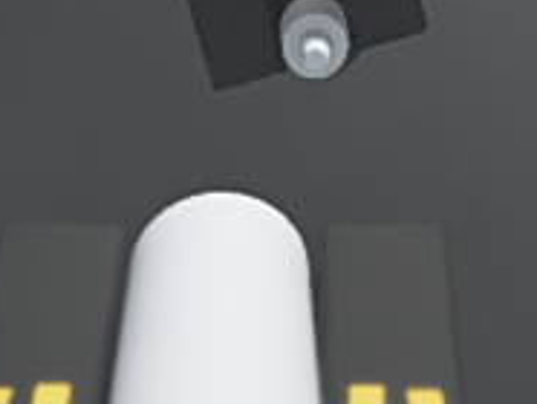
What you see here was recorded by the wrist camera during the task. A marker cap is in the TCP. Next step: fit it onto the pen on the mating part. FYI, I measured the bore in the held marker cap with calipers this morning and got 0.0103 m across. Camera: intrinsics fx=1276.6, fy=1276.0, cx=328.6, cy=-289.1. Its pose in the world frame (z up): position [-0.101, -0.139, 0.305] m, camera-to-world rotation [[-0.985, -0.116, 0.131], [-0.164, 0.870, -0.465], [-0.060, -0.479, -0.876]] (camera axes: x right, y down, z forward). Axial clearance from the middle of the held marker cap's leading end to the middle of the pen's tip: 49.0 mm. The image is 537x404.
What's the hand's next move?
Swing the marker cap's back end 3° left and 12° up in the image, pivoting on its leading end. Move the marker cap 7.9 mm right and 4.7 mm up in the image. Then guide it straight on.

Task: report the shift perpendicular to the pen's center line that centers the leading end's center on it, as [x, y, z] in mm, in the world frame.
[-7.2, -5.5, 1.5]

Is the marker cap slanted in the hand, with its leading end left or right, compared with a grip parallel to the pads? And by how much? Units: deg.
left, 3°

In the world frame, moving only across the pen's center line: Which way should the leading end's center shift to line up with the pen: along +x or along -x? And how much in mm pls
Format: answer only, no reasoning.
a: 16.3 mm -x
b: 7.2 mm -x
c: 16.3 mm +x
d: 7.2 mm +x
b

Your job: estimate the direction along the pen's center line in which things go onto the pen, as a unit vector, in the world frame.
[0.14, -0.44, -0.89]

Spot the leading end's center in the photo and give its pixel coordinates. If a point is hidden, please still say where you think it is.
[219, 272]

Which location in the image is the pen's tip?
[315, 60]

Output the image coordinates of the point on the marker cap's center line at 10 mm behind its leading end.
[216, 358]

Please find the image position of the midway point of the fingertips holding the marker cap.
[224, 253]

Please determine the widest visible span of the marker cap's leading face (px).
178 px

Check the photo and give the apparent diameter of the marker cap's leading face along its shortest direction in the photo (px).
159 px

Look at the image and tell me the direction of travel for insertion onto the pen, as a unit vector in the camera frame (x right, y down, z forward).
[-0.02, 0.03, 1.00]

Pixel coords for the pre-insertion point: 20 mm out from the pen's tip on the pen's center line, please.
[317, 107]

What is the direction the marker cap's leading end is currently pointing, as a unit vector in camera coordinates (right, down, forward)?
[-0.07, -0.18, 0.98]

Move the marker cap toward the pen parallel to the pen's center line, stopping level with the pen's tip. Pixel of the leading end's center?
[247, 100]

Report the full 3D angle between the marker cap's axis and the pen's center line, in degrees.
12°
